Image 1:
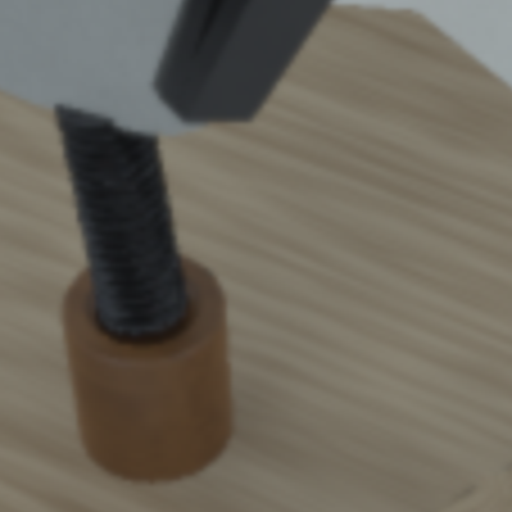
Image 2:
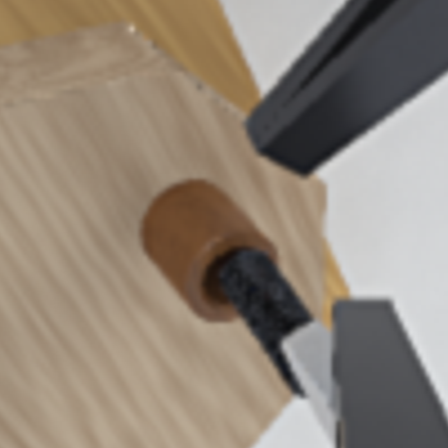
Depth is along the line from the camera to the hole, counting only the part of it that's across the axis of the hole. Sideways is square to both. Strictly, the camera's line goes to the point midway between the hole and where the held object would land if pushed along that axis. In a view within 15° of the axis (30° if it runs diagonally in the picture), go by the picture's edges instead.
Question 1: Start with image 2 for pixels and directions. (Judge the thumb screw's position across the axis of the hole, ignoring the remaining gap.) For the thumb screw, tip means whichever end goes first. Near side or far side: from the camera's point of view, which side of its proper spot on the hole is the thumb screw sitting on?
Near side
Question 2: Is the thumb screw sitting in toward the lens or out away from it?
in
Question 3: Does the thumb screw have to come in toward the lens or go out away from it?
out
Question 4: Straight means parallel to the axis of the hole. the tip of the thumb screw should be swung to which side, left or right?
left
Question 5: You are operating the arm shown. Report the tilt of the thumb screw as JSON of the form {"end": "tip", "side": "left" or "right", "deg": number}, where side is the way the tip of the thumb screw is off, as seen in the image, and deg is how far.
{"end": "tip", "side": "right", "deg": 6}
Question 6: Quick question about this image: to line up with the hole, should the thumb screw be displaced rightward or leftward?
It should be displaced leftward.
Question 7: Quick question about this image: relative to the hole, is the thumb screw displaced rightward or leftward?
It's displaced rightward.
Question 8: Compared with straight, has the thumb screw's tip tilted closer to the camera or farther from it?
Closer to the camera.
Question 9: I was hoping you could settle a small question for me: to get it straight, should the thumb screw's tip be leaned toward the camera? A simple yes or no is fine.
No
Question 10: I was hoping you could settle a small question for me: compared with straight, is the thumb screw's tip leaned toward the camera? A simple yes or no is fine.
Yes
